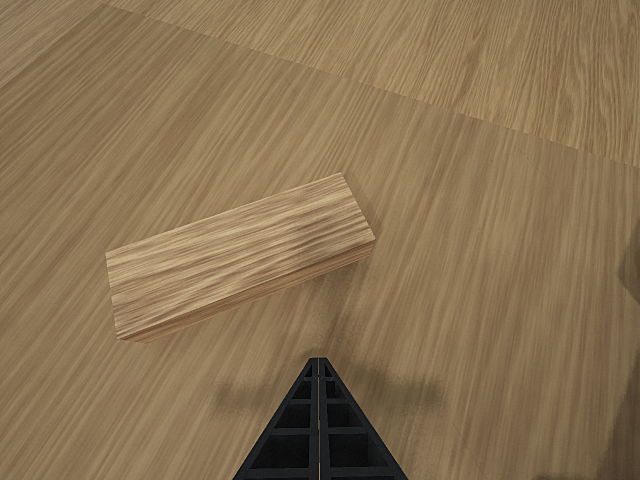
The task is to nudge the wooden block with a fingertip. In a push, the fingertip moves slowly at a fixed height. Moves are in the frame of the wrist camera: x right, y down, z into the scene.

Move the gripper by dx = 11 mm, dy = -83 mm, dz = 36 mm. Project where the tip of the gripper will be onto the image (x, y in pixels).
(338, 184)

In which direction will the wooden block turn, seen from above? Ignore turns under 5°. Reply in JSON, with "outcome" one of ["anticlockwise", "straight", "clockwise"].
{"outcome": "anticlockwise"}
